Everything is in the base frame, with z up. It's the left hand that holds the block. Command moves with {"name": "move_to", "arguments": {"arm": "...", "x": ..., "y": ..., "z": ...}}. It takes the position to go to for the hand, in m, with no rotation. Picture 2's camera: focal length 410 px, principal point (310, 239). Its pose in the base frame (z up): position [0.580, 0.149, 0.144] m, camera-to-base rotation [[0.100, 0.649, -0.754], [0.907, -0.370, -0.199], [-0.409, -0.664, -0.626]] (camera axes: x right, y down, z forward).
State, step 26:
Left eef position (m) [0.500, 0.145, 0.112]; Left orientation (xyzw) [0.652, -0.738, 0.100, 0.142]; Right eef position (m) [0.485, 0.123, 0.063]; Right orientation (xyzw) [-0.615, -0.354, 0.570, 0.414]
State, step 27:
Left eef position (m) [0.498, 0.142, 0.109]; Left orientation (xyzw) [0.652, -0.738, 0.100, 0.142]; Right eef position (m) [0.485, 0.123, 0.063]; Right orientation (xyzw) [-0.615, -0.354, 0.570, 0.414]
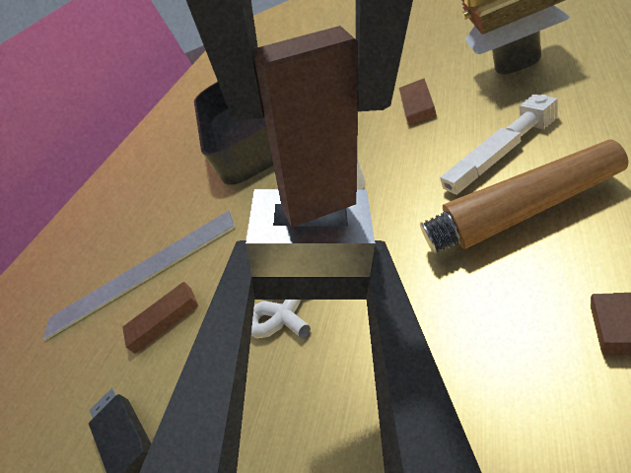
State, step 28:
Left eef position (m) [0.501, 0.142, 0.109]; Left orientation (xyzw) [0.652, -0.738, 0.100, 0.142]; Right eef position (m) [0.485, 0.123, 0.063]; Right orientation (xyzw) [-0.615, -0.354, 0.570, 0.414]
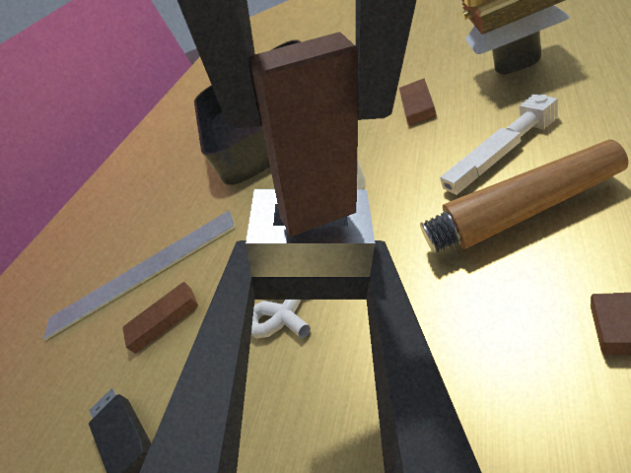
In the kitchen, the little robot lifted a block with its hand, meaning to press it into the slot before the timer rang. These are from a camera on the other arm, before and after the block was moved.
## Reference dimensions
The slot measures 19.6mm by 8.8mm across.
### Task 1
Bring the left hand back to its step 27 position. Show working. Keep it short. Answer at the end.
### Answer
Now at [0.501, 0.142, 0.109]
Move by [-0.003, 0.000, 0.000]
x: 0.501 - 0.003 = 0.498
y: 0.142 + 0.000 = 0.142
z: 0.109 + 0.000 = 0.109
Answer: {"name": "move_to", "arguments": {"arm": "left", "x": 0.498, "y": 0.142, "z": 0.109}}
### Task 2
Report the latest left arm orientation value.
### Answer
[0.652, -0.738, 0.100, 0.142]
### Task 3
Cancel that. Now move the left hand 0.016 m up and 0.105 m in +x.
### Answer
{"name": "move_to", "arguments": {"arm": "left", "x": 0.606, "y": 0.142, "z": 0.125}}
